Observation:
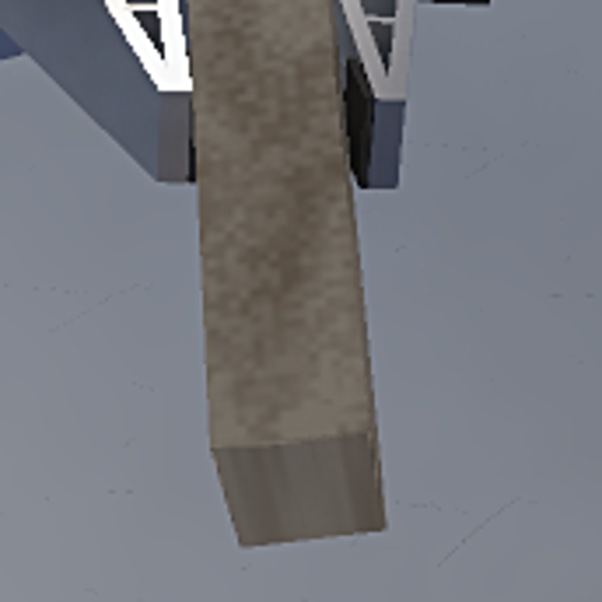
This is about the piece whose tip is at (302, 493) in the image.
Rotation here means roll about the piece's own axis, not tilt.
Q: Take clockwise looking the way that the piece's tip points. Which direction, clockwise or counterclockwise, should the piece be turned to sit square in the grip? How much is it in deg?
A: Counterclockwise, 14°
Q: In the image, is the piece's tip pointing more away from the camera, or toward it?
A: Toward
